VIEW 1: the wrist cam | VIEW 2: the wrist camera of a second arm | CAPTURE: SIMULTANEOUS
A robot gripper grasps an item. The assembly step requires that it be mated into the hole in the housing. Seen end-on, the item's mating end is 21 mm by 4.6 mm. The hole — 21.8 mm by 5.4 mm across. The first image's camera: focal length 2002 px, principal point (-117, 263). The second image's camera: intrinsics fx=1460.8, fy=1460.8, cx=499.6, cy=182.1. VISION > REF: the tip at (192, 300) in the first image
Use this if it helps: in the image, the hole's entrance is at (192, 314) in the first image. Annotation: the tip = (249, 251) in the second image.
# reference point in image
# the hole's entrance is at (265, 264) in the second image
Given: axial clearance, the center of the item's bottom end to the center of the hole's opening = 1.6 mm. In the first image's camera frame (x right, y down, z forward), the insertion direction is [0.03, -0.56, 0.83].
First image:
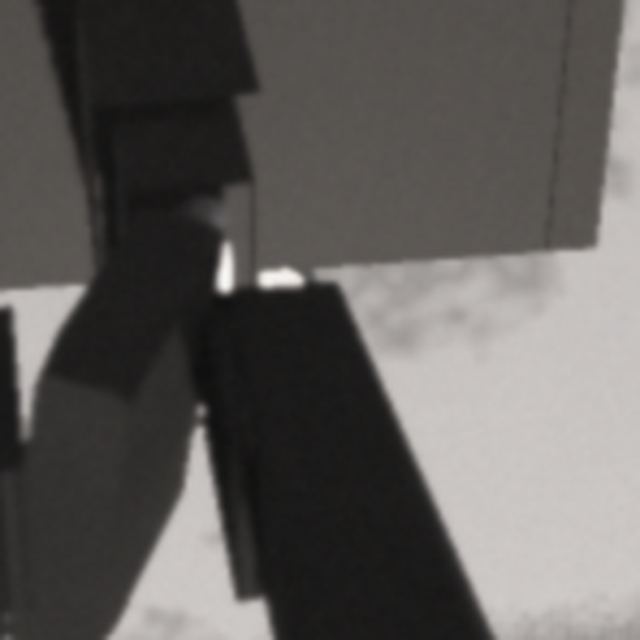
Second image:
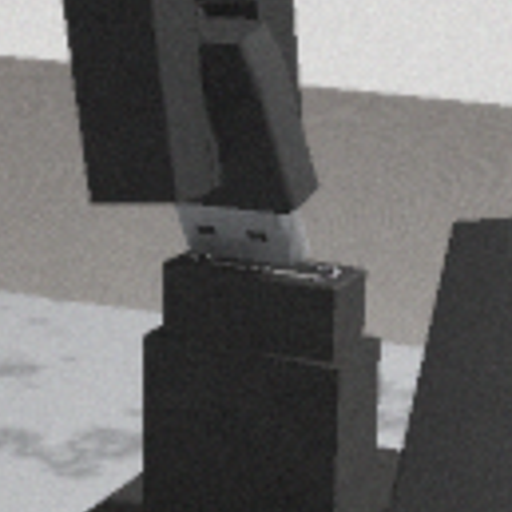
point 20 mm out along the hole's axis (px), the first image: (216, 457)
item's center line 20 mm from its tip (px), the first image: (128, 413)
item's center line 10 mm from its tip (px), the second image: (231, 194)
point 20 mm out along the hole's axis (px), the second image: (268, 132)
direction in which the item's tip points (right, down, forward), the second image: [0.18, 0.85, 0.50]
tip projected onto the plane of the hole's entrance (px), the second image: (248, 261)
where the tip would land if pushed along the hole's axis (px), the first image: (190, 290)

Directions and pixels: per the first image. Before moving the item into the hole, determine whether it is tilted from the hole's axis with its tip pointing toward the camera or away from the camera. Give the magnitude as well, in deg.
away, 10°

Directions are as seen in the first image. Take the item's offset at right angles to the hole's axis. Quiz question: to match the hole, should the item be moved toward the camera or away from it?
Away from it

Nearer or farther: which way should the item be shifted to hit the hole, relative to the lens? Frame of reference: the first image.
Farther

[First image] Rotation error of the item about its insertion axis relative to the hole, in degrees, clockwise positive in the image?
+9

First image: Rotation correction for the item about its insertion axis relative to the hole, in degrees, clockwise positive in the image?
-9

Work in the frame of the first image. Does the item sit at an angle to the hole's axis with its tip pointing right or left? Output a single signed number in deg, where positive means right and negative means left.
+19

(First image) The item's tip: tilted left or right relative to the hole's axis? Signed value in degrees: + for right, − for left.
+19

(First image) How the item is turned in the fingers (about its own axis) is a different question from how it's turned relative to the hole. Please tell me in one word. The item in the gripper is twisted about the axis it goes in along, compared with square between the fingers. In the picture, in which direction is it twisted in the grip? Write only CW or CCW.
CW

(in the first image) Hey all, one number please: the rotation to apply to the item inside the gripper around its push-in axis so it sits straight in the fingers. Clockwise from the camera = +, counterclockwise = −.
-10°

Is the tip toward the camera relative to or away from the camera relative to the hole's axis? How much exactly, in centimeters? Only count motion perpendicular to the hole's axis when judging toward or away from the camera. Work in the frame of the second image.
away, 0.11 cm

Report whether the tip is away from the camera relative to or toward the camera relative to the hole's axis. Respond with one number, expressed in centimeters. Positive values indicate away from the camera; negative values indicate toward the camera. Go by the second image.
+0.11
